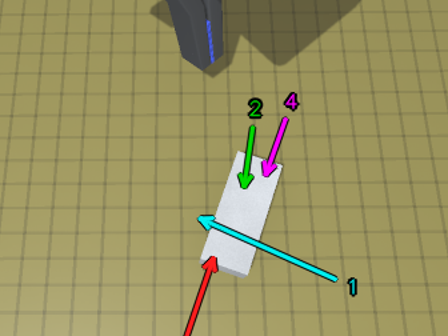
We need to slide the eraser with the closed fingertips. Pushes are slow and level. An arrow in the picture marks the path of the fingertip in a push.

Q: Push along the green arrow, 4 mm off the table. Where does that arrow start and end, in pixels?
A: From [252, 127] to [244, 186]

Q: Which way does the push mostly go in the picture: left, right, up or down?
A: down

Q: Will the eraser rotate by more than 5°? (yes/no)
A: no
